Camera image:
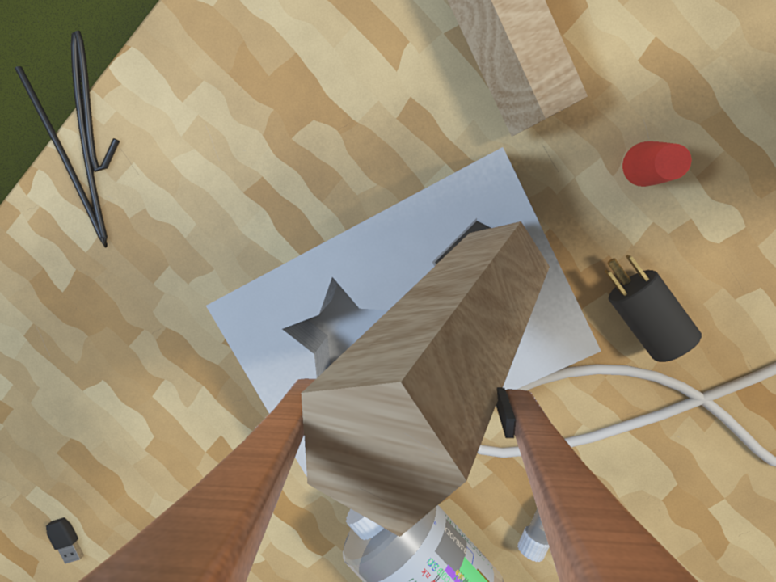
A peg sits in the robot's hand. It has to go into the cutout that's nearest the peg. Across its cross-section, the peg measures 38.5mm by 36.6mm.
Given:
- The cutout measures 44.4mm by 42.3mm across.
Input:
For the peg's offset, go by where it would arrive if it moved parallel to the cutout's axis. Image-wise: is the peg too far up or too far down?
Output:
Too far up
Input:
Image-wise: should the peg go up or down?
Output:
Down
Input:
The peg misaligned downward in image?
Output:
No
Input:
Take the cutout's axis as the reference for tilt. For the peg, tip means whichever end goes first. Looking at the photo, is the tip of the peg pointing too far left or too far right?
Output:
It's pointing too far right.
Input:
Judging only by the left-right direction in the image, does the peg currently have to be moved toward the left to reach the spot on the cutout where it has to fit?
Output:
Yes
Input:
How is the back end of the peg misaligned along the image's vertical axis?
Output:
Tilted down
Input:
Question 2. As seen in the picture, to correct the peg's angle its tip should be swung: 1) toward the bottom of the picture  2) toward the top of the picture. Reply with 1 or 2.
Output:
1
